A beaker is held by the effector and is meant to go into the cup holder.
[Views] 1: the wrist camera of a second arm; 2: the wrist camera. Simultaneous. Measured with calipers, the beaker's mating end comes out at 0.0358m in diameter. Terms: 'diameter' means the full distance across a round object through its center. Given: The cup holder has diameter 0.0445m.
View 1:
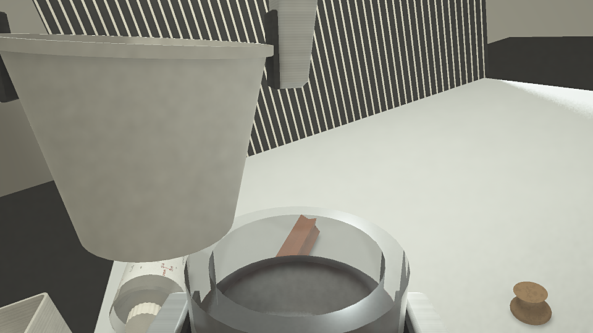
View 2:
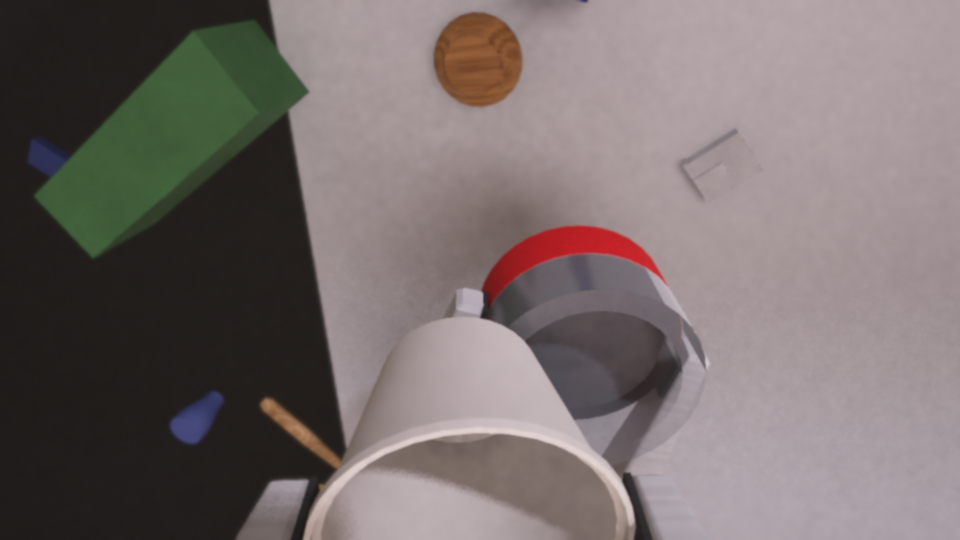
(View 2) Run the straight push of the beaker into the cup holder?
Not yet. Tilt the beaker's rear end 3° left, pivoting on its leading end. Move the beaker 31 mm right and 14 mm away from the camera. Then slide it straight in.
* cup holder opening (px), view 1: (296, 254)
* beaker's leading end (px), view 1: (161, 221)
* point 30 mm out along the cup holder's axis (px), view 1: (296, 143)
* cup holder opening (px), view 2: (592, 386)
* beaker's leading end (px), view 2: (460, 383)
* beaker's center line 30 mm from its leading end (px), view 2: (467, 488)
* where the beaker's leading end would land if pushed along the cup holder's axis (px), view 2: (460, 357)
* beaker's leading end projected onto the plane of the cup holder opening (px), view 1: (166, 254)
